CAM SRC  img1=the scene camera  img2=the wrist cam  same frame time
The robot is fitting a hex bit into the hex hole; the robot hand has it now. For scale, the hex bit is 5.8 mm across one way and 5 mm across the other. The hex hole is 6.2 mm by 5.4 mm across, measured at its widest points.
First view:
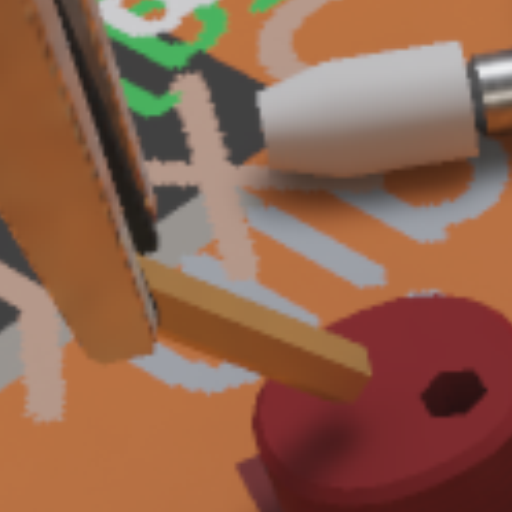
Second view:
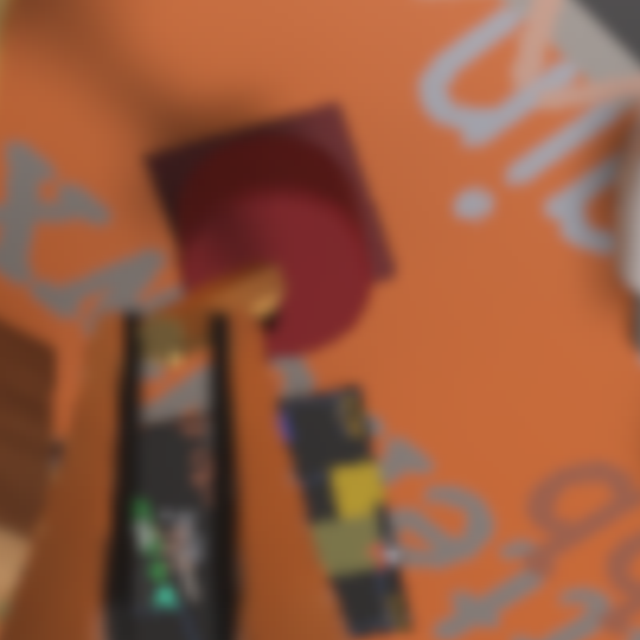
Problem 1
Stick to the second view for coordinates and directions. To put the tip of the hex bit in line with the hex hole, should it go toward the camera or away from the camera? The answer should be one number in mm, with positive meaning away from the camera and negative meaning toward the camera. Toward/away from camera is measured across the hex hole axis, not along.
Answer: +8.1
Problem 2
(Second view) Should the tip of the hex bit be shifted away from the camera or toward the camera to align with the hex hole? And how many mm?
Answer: away, 8.1 mm
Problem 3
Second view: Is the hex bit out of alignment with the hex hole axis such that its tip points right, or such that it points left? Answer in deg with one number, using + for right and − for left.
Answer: +18
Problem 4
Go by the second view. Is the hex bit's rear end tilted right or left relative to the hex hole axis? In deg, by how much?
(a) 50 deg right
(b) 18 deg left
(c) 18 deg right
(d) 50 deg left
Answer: b
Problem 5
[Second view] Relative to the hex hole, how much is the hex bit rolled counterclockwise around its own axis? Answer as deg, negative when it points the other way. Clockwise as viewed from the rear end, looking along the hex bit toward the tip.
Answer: -18
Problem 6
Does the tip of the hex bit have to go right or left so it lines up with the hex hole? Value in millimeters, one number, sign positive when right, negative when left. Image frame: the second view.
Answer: -1.0
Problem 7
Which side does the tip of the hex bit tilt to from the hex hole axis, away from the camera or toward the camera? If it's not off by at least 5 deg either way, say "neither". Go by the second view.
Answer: away
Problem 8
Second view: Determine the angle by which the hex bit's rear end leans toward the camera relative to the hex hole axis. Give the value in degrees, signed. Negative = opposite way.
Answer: +28
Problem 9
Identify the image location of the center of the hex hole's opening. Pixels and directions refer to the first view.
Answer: [453, 393]
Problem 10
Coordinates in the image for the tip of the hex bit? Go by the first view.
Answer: [348, 375]
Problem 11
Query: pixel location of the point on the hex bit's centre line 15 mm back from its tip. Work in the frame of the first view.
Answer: [237, 330]
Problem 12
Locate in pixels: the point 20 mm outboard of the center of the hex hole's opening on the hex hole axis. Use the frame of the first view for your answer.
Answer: [395, 228]
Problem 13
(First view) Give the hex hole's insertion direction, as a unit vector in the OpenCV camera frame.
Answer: [0.18, 0.68, 0.71]
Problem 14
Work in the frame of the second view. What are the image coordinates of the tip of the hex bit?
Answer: [264, 284]
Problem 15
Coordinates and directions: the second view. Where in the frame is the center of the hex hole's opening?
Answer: [258, 317]
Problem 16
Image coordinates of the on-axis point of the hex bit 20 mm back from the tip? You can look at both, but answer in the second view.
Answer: [210, 312]
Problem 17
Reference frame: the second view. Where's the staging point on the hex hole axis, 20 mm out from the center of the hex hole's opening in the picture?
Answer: [265, 430]
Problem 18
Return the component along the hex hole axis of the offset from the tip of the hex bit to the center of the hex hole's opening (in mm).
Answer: 4.3 mm
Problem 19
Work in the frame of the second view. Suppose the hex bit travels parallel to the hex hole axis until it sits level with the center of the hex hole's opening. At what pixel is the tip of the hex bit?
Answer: [262, 262]
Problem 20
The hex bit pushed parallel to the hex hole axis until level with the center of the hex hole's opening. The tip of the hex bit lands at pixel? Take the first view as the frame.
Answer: [361, 409]
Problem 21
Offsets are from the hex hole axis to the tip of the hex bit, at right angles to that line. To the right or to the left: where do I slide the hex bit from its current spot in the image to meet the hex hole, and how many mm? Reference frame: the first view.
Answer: To the right, 7.9 mm
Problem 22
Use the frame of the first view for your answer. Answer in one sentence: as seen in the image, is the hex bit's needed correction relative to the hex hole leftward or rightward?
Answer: Its needed correction is rightward.
